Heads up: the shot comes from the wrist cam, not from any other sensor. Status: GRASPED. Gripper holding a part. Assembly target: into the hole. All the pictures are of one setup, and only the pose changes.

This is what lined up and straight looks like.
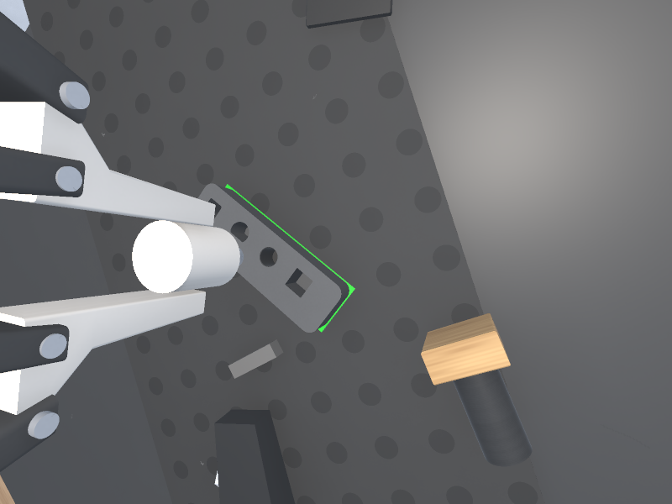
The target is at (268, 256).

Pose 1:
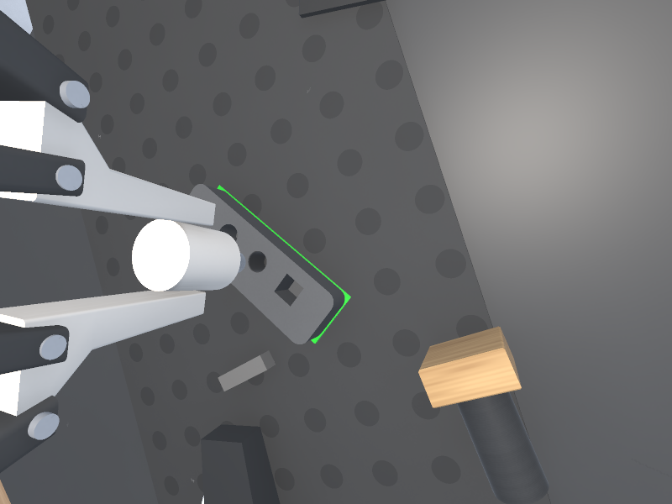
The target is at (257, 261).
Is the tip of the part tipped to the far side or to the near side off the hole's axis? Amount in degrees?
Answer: 0 degrees

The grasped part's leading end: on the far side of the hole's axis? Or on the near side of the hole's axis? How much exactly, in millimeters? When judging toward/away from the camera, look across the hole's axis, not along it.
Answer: 1.5 mm to the near side

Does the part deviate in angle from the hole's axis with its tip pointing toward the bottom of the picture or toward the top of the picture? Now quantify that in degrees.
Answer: 3 degrees down
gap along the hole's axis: 17.5 mm

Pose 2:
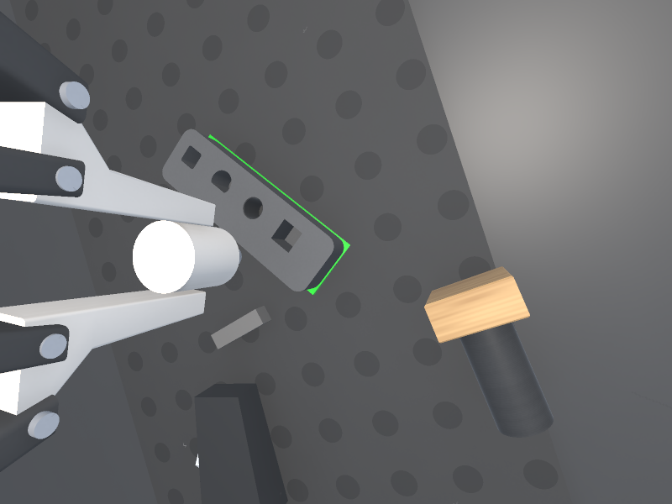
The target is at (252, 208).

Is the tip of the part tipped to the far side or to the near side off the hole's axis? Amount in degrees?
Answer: 2 degrees to the far side

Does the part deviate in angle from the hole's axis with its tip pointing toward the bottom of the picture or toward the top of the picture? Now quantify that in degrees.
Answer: 0 degrees
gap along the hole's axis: 11.2 mm

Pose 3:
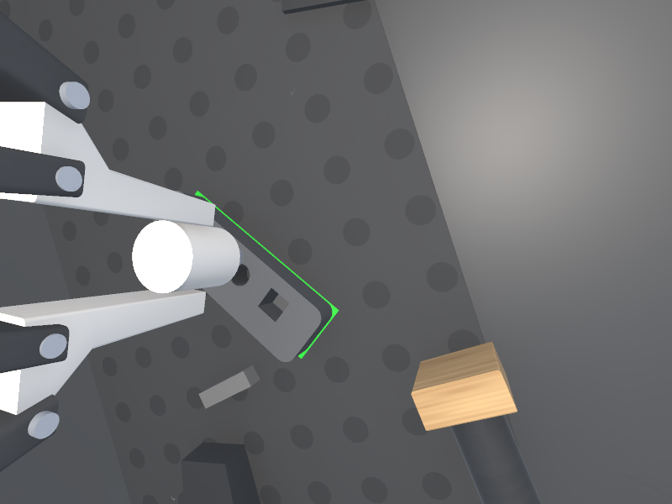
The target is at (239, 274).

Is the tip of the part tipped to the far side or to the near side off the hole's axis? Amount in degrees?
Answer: 0 degrees

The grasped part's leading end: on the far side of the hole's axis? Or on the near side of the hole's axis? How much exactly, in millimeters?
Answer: 2.7 mm to the near side

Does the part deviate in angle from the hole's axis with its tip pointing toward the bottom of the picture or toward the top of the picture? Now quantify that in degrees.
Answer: 0 degrees
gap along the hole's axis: 7.5 mm

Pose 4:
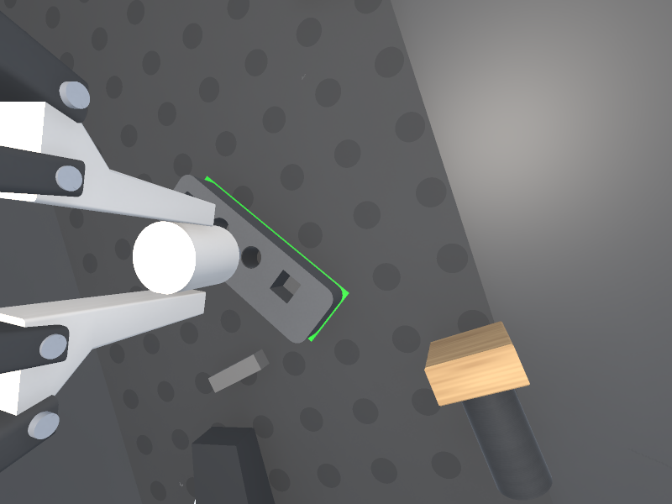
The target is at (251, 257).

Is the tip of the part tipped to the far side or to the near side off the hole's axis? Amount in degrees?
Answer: 2 degrees to the far side

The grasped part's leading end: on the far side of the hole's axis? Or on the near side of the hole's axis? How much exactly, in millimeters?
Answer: 2.9 mm to the far side

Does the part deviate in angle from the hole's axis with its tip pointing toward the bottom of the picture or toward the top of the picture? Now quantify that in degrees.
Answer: 2 degrees up
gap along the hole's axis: 10.0 mm

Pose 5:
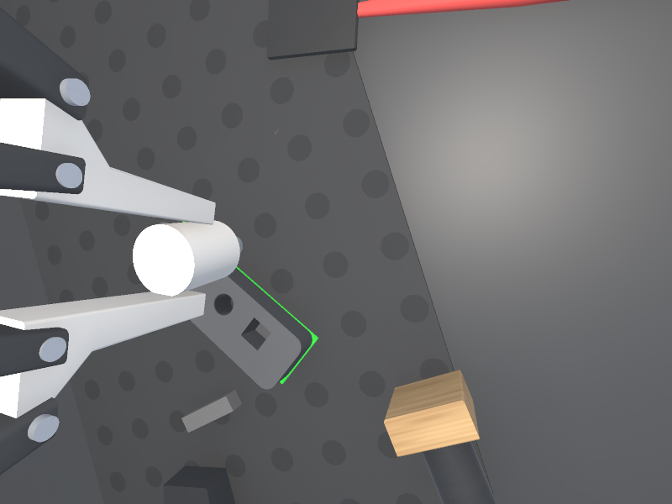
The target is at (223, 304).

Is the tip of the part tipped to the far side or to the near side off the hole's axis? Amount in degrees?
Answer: 2 degrees to the near side

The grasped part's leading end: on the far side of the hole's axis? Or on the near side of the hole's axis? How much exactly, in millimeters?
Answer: 13.2 mm to the near side

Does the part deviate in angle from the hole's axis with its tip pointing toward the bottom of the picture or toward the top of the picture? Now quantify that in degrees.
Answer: 10 degrees up
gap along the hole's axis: 12.7 mm

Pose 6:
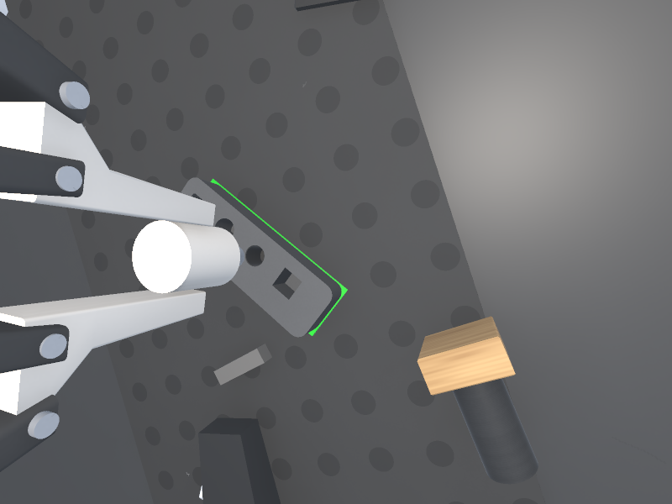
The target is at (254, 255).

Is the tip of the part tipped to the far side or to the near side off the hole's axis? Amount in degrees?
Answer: 1 degree to the near side

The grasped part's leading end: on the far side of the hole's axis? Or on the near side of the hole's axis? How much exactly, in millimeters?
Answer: 1.3 mm to the near side

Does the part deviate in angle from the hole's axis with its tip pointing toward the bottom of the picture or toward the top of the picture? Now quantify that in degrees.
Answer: 0 degrees
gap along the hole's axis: 17.7 mm

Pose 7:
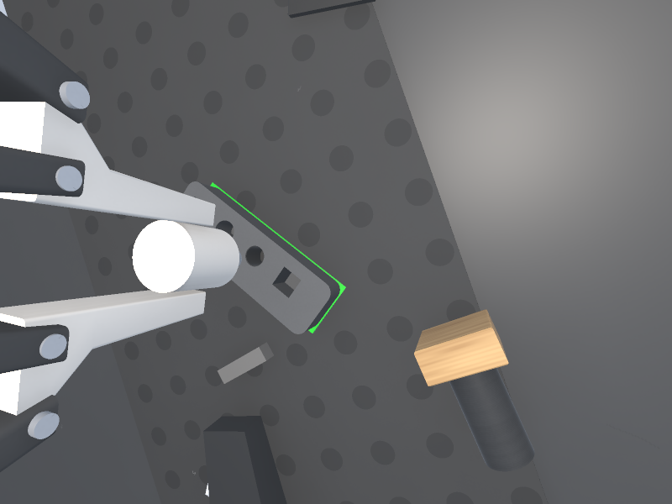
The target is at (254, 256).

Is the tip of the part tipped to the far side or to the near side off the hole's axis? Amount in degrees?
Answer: 2 degrees to the far side

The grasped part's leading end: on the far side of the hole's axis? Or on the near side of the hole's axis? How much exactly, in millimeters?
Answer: 2.2 mm to the near side

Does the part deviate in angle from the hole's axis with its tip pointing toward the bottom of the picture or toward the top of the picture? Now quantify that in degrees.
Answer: 1 degree down
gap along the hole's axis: 21.6 mm
